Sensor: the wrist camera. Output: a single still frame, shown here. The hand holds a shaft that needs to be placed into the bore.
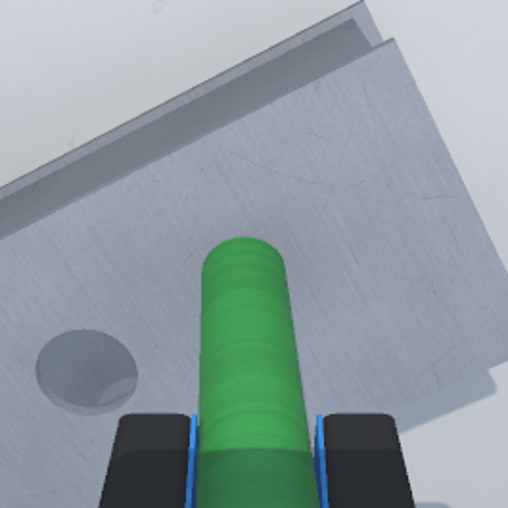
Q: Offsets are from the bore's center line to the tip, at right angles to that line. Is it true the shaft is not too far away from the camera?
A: Yes
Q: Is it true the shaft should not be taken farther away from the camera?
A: No
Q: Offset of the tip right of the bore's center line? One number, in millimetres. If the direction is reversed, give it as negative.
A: 23.8
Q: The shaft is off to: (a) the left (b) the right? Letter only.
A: b
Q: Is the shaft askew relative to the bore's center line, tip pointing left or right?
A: left
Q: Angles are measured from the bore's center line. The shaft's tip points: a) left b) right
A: a
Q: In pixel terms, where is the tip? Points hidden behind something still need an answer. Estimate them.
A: [243, 272]
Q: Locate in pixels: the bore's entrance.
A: [86, 373]
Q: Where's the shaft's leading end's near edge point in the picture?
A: [252, 237]
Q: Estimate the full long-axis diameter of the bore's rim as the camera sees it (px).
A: 103 px
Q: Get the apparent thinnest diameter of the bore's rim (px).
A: 86 px
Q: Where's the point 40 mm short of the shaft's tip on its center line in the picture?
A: [254, 452]
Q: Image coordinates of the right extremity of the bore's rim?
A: [137, 382]
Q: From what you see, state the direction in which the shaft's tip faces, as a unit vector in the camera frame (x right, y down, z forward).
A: [-0.05, -0.42, 0.91]
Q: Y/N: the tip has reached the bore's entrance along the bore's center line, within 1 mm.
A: yes
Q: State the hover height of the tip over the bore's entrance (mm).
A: 1.0 mm
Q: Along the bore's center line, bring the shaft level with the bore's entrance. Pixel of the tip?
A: [243, 269]
